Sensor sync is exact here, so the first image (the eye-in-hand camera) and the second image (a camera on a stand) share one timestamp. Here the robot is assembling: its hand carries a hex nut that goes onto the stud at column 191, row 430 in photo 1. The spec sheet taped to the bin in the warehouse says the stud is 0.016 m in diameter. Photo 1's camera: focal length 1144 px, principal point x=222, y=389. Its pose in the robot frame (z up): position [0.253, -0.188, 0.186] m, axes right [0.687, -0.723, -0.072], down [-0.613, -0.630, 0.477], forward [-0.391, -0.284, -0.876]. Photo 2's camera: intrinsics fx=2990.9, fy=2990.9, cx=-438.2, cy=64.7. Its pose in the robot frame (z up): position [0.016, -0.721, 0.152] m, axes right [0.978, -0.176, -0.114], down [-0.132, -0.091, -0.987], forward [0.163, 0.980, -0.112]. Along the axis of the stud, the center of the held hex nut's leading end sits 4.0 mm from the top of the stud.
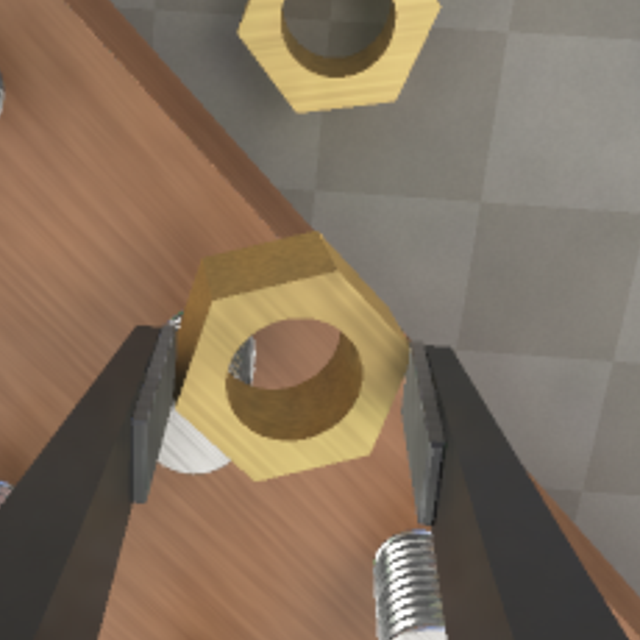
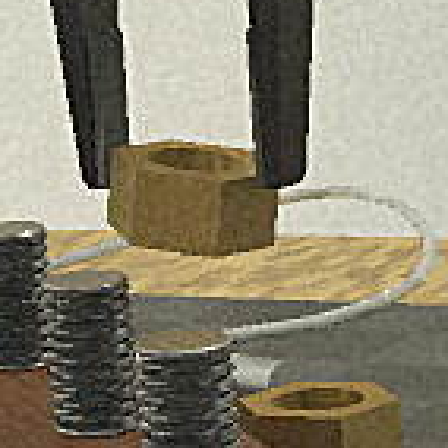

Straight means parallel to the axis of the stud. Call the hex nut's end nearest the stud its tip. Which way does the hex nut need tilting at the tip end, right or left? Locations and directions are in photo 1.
Right

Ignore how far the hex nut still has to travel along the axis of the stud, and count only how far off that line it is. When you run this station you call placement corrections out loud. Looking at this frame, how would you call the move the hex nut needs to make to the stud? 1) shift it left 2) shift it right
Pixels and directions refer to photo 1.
1

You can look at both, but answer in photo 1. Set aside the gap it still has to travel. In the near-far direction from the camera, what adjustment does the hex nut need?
Move it farther from the camera.
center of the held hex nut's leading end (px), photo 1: x=277, y=332
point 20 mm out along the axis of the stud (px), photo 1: x=176, y=511
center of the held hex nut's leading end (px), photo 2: x=189, y=235
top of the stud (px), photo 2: x=84, y=278
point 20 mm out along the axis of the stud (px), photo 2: x=73, y=164
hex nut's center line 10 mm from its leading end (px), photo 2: x=193, y=179
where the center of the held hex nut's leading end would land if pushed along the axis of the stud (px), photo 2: x=191, y=257
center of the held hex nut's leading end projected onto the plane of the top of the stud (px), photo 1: x=278, y=319

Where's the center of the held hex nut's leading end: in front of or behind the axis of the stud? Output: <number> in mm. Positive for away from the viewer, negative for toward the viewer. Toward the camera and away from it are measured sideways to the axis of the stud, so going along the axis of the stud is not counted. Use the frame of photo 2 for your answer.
10.6
